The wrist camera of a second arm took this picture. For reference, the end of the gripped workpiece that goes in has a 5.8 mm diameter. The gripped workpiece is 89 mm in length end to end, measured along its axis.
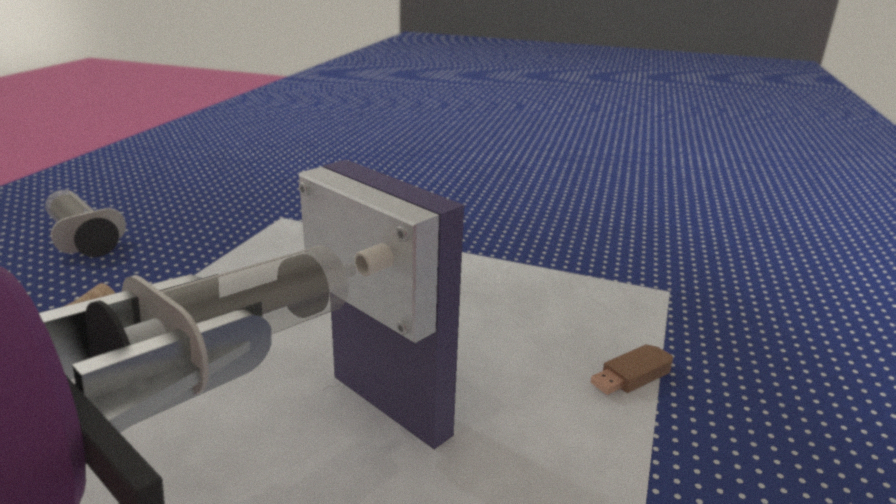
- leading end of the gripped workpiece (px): (351, 269)
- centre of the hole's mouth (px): (361, 264)
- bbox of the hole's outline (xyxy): [355, 255, 367, 273]
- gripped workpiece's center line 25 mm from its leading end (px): (297, 287)
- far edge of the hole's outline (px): (357, 266)
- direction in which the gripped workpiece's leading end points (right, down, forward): [0.66, -0.23, 0.72]
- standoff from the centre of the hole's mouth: 5.1 mm
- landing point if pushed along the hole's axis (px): (362, 265)
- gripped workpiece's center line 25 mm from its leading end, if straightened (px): (295, 292)

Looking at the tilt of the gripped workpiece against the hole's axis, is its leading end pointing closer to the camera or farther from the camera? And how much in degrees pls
5° farther

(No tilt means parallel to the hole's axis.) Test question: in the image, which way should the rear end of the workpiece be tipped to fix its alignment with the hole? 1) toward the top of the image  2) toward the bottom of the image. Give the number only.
2

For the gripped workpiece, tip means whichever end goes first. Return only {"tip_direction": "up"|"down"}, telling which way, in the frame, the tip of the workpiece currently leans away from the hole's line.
{"tip_direction": "down"}

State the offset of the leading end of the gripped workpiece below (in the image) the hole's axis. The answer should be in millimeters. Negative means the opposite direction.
0.3

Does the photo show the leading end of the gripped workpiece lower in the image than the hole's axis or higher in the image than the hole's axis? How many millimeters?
0.3 mm lower
